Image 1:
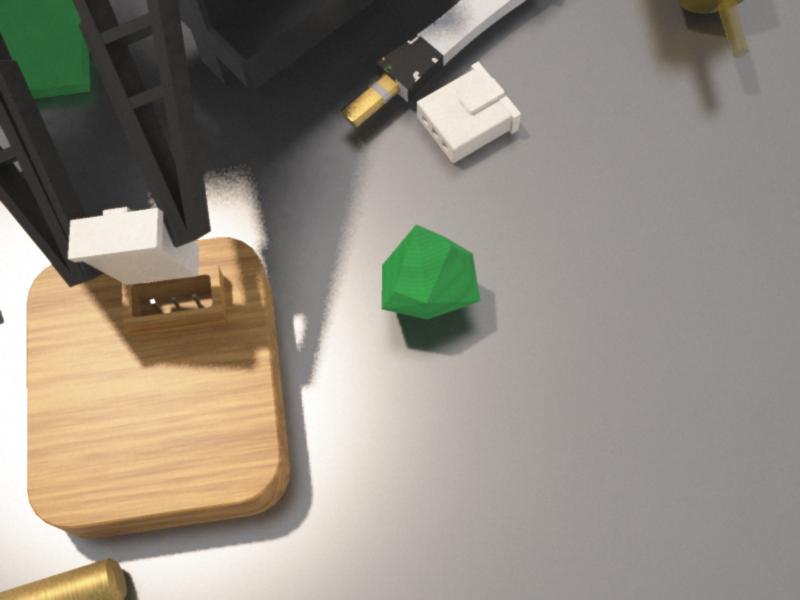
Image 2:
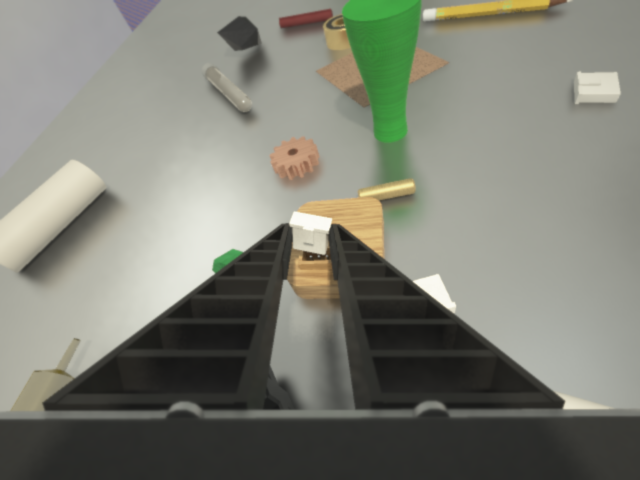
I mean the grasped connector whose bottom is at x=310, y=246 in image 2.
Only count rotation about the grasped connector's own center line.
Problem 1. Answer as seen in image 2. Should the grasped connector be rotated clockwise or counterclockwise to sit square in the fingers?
counterclockwise
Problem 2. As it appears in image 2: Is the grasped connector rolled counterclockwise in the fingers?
no
